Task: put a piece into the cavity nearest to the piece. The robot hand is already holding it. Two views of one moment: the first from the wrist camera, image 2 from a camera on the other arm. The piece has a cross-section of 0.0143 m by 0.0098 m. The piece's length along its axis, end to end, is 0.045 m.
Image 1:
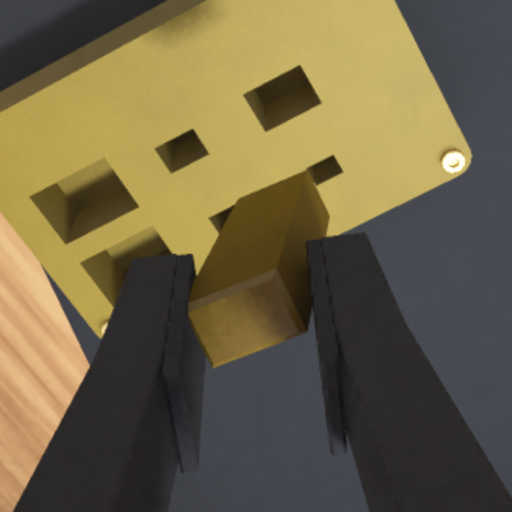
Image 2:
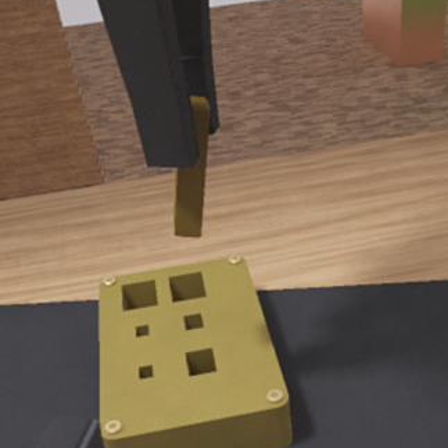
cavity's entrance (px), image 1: x=282, y=99
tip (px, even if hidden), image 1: x=284, y=205
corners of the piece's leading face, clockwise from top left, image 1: x=245, y=199, x=306, y=173, x=324, y=212, x=263, y=236
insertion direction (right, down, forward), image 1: [-0.06, -0.36, 0.93]
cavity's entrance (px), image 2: x=200, y=361
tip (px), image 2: x=186, y=230
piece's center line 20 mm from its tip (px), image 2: x=189, y=176
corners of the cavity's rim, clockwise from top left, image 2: x=184, y=352, x=212, y=347, x=217, y=371, x=188, y=376
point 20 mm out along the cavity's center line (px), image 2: x=193, y=325
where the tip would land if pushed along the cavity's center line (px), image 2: x=211, y=359
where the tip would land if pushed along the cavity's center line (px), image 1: x=273, y=84

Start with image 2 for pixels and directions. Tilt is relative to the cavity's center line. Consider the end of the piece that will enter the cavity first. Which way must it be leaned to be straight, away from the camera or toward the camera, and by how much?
Away from the camera, 4°

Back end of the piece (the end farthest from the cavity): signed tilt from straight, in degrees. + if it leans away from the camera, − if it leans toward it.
4°

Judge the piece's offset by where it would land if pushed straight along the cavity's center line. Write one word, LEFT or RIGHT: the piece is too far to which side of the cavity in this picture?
RIGHT

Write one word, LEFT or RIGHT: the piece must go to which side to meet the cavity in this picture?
LEFT

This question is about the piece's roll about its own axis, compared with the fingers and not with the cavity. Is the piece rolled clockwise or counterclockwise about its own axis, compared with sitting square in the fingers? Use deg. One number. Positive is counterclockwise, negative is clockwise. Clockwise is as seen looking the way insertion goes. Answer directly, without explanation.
19

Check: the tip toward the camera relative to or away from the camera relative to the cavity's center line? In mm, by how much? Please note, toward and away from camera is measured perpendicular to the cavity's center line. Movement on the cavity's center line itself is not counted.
0.0 mm

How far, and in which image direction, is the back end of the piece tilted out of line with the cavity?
13° to the right

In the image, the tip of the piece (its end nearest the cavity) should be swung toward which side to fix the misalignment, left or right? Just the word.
right

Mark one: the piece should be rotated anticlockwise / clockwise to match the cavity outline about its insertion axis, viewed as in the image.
anticlockwise

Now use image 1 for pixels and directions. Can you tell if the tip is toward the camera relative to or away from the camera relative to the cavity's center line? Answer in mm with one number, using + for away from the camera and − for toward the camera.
-4.3

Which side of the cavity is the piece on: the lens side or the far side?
the lens side

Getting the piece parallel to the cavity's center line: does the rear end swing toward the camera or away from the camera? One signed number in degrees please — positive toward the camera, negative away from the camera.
-11
